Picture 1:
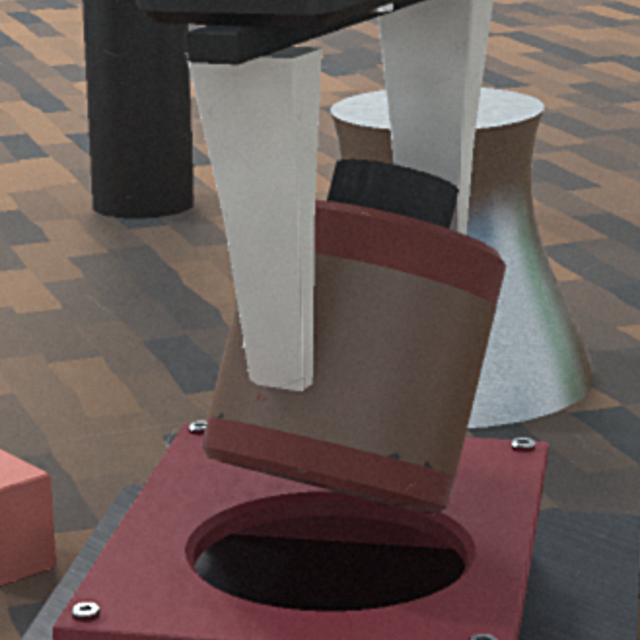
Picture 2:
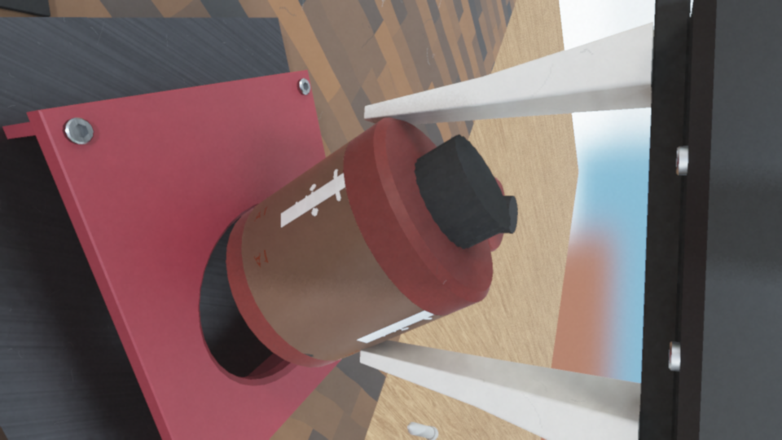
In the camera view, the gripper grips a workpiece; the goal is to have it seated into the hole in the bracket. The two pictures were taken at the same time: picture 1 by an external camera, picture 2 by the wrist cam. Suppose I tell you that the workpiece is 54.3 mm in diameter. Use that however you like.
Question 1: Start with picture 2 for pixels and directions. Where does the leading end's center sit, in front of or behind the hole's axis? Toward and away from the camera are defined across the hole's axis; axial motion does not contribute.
In front

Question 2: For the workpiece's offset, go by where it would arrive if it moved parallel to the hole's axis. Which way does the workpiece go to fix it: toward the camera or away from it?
Away from the camera, 5.1 mm.

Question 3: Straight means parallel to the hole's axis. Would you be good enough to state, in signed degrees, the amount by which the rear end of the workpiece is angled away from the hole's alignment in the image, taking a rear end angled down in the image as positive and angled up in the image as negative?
-27°
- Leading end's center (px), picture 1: [321, 486]
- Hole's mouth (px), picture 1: [329, 547]
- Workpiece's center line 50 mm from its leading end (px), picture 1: [376, 261]
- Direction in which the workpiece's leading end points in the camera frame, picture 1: [-0.24, 0.97, -0.03]
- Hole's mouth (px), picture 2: [276, 291]
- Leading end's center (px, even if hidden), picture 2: [294, 283]
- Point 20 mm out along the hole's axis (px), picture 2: [323, 297]
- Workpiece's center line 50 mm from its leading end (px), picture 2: [423, 214]
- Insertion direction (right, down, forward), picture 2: [-0.87, -0.03, 0.49]
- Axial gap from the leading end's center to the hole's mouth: 11.8 mm
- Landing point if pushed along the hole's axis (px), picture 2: [267, 280]
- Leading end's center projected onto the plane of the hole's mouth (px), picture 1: [321, 536]
